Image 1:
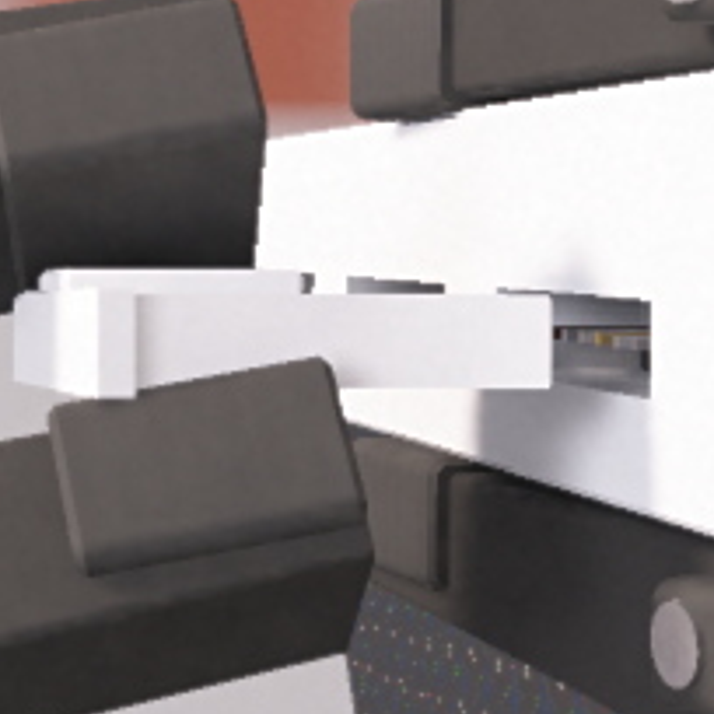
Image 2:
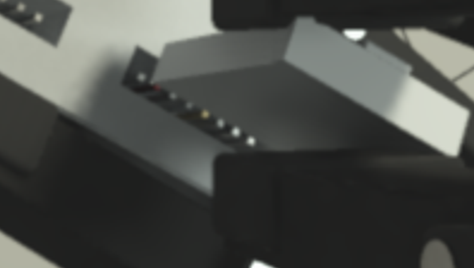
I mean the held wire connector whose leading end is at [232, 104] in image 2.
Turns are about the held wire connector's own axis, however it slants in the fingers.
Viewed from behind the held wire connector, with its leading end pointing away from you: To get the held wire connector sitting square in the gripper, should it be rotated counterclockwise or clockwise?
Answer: counterclockwise
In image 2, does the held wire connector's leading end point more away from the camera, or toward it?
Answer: away
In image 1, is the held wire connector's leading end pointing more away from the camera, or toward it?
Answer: away
